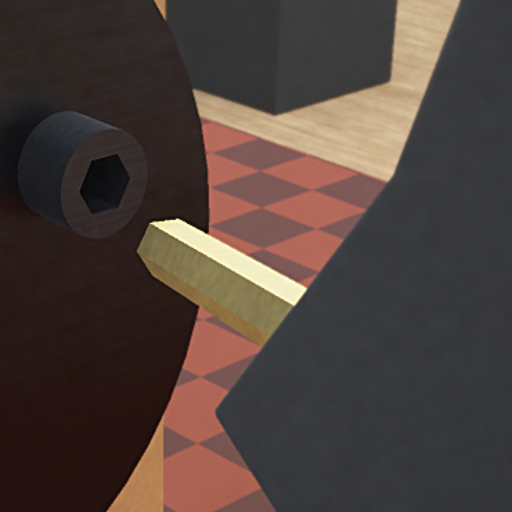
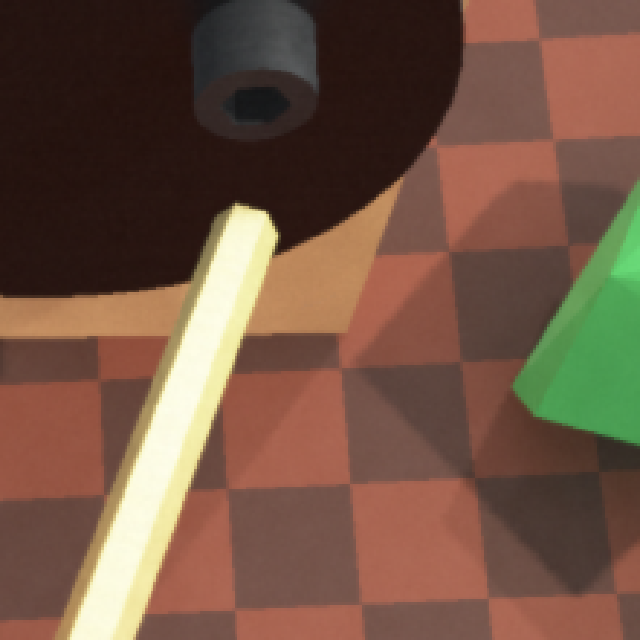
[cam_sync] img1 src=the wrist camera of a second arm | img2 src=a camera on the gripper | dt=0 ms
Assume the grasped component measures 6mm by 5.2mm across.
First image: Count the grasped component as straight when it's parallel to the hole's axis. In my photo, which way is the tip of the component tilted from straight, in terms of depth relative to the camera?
Away from the camera
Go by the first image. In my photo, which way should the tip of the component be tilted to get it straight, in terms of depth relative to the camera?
Toward the camera
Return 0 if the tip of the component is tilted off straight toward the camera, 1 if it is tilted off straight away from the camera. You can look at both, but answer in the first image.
1
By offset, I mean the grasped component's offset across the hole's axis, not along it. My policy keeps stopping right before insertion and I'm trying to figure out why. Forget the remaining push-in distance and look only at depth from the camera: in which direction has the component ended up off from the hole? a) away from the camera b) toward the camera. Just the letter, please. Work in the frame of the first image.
a
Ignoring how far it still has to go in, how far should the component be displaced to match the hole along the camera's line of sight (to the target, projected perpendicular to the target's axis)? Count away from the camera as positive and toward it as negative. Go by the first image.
-1.1 mm
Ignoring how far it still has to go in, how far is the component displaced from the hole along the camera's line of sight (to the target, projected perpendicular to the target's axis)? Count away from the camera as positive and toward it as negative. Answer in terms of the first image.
+1.1 mm
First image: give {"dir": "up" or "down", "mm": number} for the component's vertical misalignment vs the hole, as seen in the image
{"dir": "down", "mm": 3.1}
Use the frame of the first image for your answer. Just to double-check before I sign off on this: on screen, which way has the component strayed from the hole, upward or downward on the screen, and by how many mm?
Downward, 3.1 mm
